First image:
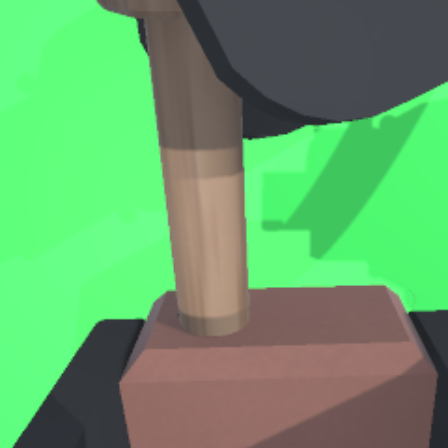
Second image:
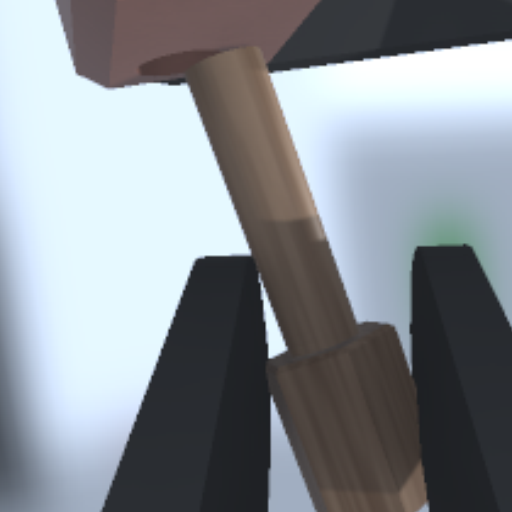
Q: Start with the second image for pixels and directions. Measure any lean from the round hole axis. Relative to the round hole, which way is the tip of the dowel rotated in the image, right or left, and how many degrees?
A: Left, 6 degrees
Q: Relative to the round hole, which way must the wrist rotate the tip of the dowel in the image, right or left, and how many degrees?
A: Right, 6 degrees
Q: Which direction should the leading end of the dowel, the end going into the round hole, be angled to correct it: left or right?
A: right
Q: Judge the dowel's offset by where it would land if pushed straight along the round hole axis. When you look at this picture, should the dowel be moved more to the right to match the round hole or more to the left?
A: left
